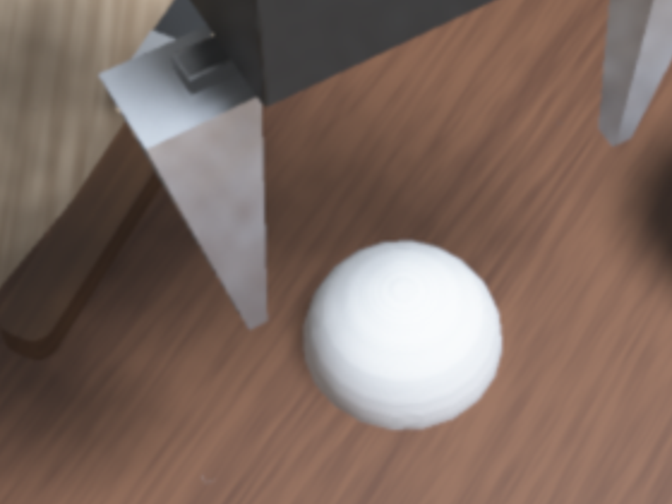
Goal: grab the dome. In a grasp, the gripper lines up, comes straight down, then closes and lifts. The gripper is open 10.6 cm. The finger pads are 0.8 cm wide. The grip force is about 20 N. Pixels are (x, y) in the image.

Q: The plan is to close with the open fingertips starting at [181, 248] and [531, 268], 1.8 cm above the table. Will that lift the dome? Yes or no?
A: No
